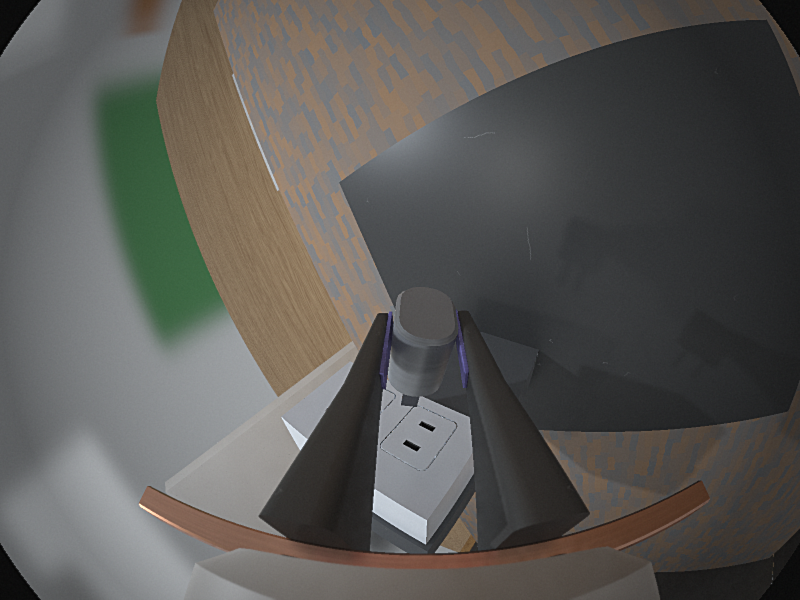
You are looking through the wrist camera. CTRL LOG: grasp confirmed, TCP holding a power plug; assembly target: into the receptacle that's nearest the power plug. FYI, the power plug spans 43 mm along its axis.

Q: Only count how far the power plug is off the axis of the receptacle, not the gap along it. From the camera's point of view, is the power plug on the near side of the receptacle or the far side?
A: The far side.
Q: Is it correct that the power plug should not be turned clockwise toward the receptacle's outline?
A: No
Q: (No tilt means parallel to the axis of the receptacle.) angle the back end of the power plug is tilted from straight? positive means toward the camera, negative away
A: +7°
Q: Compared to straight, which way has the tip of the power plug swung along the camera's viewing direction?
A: Away from the camera
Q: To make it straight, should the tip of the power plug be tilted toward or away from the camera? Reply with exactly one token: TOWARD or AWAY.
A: TOWARD
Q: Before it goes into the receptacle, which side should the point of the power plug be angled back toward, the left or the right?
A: It should be angled back toward the right.
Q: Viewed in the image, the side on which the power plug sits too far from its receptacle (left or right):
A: Left
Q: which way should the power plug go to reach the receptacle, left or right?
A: right
